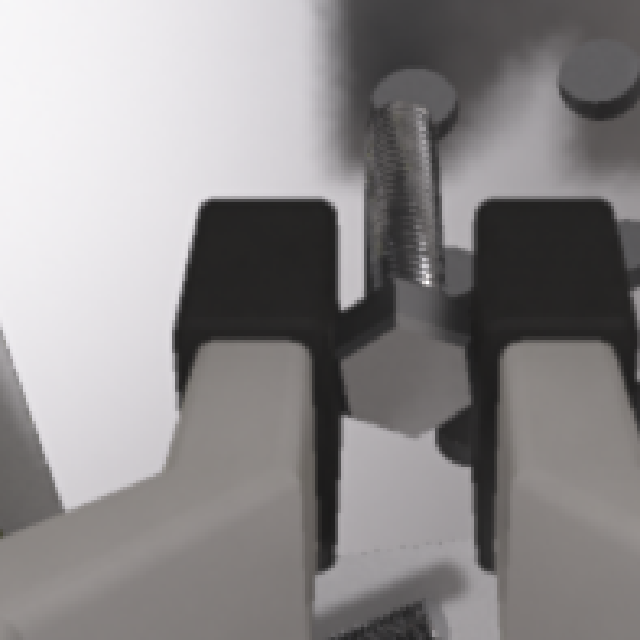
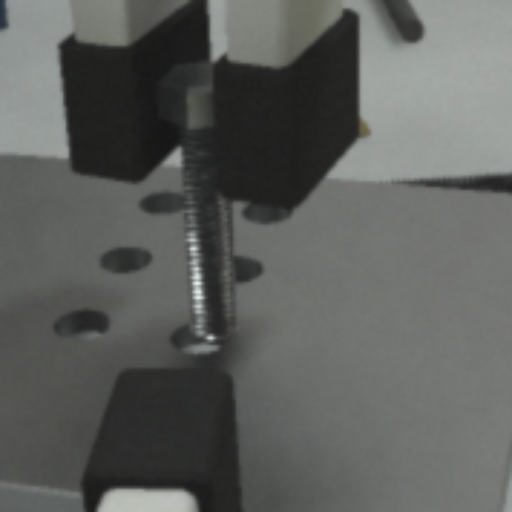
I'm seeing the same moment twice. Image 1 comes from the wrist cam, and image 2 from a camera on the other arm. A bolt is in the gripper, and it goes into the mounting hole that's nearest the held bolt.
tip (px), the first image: [401, 130]
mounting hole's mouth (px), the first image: [414, 108]
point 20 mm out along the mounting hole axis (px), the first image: [416, 234]
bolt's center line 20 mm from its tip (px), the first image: [404, 269]
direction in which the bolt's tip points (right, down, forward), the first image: [-0.01, -0.51, 0.86]
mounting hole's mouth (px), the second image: [199, 337]
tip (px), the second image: [214, 329]
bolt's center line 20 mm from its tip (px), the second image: [207, 180]
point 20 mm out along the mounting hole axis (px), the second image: [189, 191]
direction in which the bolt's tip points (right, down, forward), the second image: [-0.02, 0.88, 0.48]
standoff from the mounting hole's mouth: 0.0 cm
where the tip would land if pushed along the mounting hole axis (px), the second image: [214, 331]
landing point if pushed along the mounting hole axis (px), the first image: [401, 128]

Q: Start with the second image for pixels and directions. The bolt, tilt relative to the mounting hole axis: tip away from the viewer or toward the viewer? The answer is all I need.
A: toward

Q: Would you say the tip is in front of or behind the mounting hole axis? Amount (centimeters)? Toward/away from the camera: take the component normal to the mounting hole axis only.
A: 0.1 cm behind

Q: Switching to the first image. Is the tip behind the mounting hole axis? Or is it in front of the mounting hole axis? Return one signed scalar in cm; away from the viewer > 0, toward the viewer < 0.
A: 0.2

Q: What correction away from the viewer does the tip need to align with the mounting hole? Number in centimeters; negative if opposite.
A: -0.2
